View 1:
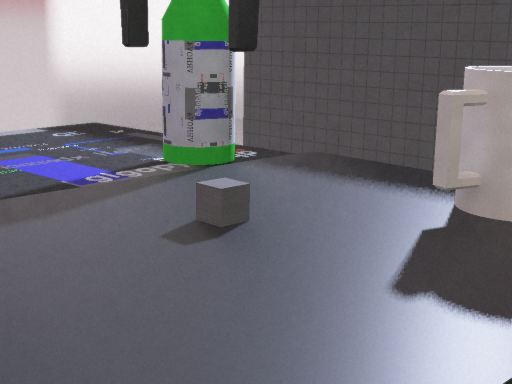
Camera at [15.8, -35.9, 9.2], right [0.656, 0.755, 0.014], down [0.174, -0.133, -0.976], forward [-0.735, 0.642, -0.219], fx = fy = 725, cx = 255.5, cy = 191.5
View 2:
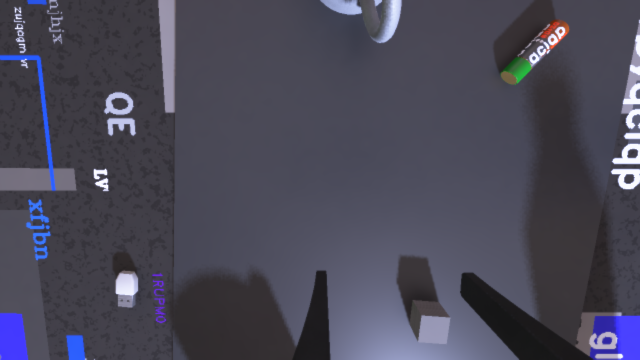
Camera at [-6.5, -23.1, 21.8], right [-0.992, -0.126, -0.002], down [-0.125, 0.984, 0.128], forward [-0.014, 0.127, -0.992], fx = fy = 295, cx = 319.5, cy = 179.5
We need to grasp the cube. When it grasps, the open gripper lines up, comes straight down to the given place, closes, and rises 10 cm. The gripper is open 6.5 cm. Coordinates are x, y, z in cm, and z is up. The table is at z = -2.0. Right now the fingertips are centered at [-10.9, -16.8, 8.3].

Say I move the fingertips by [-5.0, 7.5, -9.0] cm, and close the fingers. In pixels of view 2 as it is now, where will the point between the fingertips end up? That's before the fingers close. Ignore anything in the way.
[412, 324]

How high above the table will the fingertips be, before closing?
1.3 cm

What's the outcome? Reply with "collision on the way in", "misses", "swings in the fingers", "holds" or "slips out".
holds
